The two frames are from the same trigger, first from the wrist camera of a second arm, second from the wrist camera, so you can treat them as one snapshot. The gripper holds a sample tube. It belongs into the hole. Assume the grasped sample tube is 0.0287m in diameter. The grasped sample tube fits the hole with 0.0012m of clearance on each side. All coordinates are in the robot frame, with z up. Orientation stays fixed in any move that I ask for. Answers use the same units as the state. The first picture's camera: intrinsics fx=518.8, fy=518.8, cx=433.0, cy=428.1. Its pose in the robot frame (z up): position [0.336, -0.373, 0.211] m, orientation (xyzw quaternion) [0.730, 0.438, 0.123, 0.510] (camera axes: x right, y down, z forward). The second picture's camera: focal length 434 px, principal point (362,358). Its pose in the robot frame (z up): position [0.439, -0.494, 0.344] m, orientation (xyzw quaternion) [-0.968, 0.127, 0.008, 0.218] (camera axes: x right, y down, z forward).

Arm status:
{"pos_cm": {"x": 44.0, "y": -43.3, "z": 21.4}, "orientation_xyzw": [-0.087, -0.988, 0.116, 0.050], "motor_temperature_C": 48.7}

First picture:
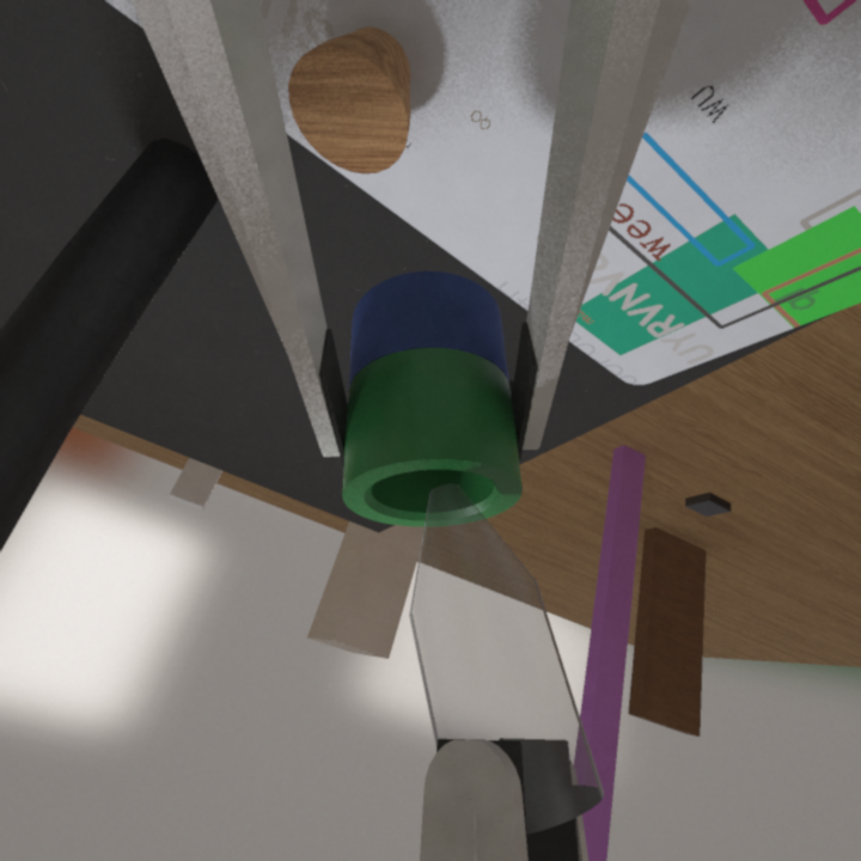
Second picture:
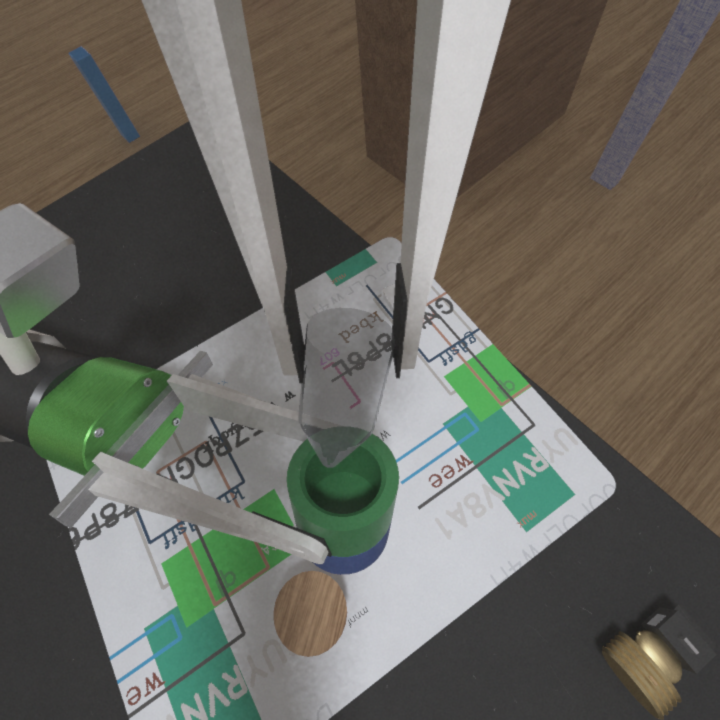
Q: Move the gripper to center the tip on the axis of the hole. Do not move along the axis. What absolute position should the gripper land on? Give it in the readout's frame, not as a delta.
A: {"x": 44.4, "y": -44.0, "z": 21.5}
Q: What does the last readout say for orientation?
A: [-0.087, -0.988, 0.116, 0.050]
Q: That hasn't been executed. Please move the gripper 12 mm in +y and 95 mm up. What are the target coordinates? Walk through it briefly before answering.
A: Now at {"x": 44.0, "y": -43.3, "z": 21.4}
Move by {"x": 0.0, "y": 1.2, "z": 9.5}
x: 44.0 + 0.0 = 44.0
y: -43.3 + 1.2 = -42.1
z: 21.4 + 9.5 = 30.9
Answer: {"x": 44.0, "y": -42.1, "z": 30.9}
